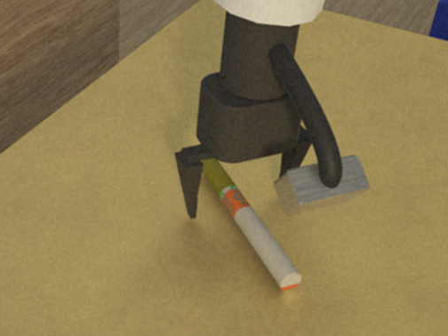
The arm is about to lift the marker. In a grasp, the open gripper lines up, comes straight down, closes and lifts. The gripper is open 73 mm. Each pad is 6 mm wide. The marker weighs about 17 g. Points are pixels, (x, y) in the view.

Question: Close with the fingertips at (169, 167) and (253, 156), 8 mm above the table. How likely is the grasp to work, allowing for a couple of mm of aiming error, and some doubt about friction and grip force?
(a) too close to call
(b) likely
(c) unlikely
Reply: a
